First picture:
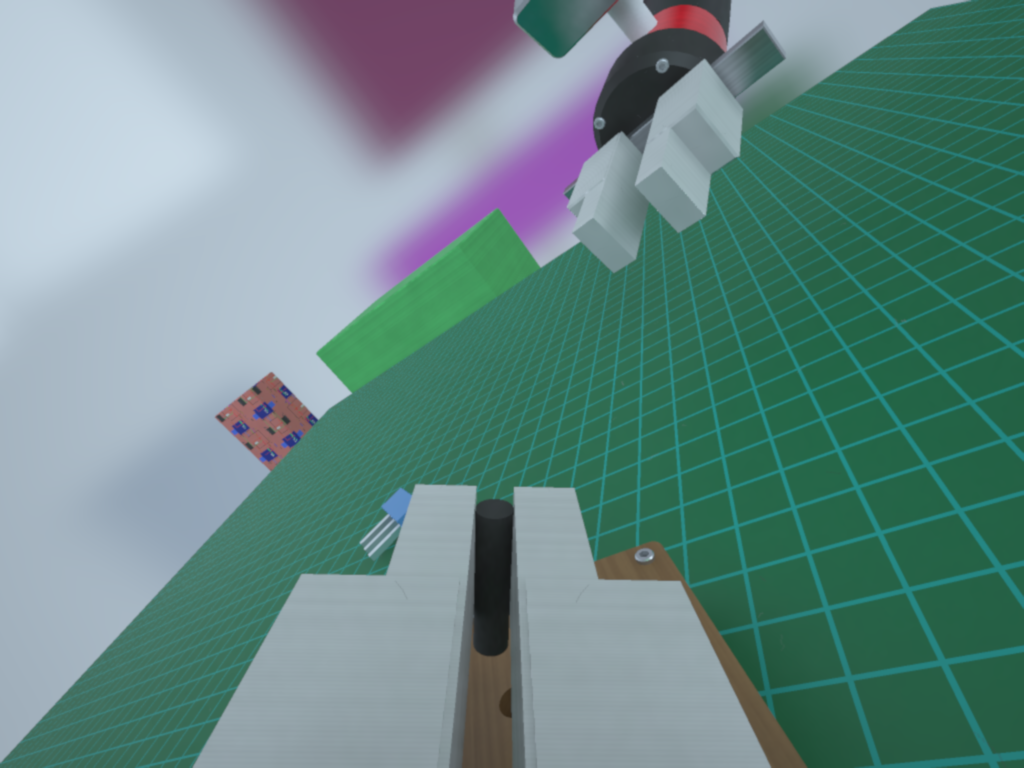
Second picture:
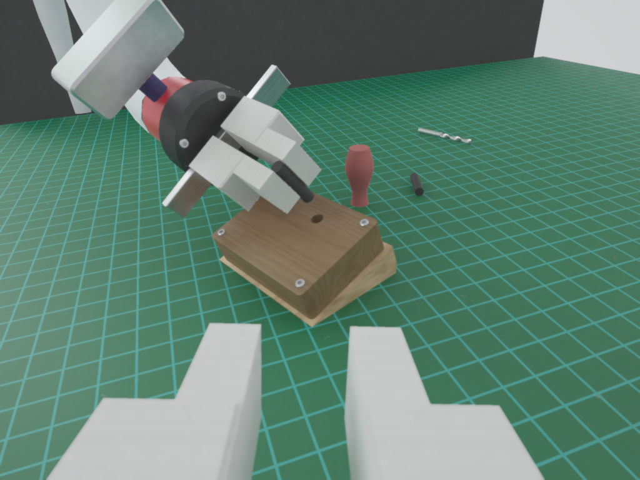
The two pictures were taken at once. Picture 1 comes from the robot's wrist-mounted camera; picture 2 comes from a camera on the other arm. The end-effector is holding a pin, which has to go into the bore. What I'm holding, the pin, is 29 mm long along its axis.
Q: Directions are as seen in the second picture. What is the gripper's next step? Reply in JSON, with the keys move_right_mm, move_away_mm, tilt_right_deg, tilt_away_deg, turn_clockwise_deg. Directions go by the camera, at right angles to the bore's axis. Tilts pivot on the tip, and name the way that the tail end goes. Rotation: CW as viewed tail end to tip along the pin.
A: {"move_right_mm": 0.0, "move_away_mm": 0.0, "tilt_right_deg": 18, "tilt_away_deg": 10, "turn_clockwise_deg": 0}
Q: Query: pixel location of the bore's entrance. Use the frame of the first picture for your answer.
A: (516, 701)
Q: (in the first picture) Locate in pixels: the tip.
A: (490, 642)
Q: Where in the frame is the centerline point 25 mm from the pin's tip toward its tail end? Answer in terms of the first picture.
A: (494, 530)
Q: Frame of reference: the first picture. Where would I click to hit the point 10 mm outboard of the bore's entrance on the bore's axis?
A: (500, 664)
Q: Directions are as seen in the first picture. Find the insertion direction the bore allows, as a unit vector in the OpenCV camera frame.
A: [0.31, 0.90, 0.31]
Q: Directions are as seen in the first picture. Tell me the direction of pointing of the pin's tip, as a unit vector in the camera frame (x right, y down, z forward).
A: [-0.03, 0.95, 0.30]
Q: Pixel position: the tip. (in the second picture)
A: (308, 197)
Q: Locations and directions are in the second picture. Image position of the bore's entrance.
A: (317, 218)
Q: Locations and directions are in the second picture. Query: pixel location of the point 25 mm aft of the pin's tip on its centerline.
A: (282, 171)
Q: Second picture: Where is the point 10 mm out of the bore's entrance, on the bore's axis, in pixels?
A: (311, 205)
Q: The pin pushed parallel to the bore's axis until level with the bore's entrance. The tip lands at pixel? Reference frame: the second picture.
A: (317, 218)
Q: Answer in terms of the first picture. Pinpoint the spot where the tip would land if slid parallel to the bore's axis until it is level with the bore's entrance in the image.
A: (516, 700)
